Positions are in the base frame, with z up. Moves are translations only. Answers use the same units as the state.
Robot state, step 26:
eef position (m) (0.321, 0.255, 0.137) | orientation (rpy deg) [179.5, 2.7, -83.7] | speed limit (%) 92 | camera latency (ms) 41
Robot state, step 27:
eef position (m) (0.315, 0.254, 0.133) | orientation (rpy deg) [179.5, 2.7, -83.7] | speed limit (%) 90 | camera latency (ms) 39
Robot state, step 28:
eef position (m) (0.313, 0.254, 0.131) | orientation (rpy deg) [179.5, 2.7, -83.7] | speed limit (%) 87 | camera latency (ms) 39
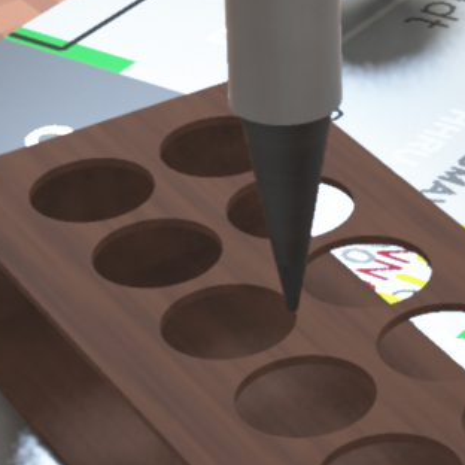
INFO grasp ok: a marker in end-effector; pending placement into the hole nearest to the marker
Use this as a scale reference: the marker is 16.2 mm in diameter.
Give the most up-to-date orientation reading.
[179.5, 2.7, -83.7]
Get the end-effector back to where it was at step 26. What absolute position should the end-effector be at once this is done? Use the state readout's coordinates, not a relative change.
(0.321, 0.255, 0.137)
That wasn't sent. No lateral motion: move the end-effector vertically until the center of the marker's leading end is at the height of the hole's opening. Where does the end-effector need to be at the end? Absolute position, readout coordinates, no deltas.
(0.313, 0.254, 0.116)
